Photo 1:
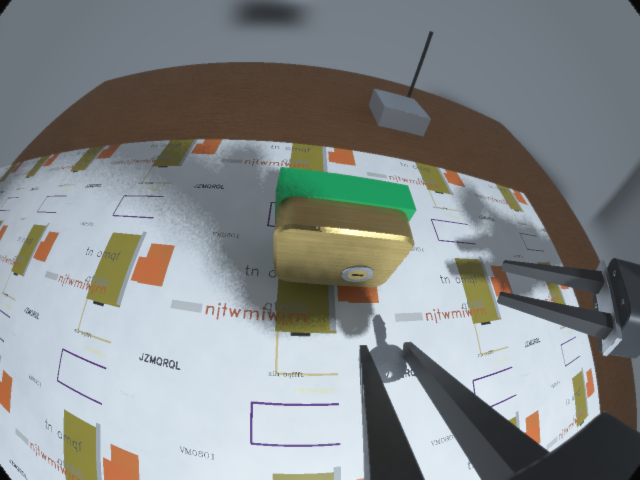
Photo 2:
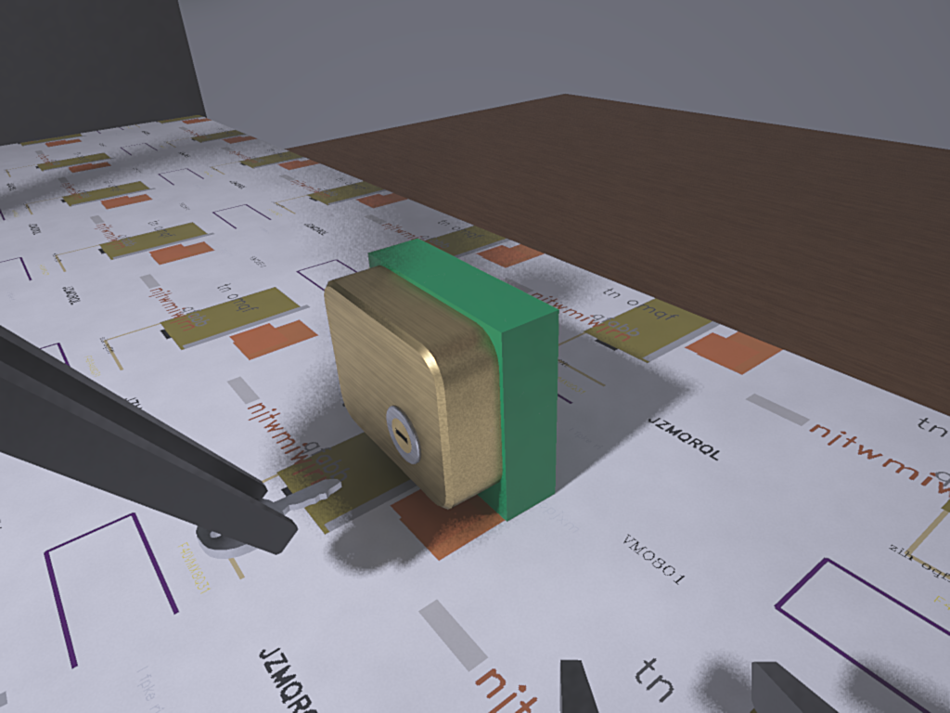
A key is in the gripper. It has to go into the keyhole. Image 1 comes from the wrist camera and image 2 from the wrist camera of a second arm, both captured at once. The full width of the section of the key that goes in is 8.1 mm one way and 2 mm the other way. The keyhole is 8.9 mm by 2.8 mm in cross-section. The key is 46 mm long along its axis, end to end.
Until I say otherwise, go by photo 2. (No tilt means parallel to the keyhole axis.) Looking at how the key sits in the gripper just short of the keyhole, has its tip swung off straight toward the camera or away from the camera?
Its tip has swung 6.3° away from the camera.

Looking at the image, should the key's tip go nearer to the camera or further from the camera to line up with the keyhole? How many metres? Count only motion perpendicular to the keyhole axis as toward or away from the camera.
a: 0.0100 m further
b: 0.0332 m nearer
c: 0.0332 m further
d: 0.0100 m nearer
a

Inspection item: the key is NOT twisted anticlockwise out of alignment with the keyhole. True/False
False

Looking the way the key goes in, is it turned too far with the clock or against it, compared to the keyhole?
Against it

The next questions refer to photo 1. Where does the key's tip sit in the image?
(377, 314)

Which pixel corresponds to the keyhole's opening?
(357, 275)

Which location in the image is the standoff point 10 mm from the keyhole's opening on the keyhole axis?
(358, 287)

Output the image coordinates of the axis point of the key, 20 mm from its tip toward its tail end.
(382, 343)

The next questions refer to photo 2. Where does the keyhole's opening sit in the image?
(401, 435)

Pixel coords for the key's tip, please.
(339, 482)

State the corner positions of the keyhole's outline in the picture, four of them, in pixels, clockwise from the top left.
(395, 427), (407, 438), (408, 444), (396, 432)

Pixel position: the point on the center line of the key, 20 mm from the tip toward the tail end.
(283, 507)

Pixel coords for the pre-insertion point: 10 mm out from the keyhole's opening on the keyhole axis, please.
(377, 446)

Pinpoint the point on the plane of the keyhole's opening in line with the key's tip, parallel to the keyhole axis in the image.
(417, 446)

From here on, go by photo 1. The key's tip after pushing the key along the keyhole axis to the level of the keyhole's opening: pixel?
(373, 274)

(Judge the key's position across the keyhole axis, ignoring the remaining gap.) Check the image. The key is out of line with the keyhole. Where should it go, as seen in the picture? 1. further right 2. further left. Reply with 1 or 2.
2
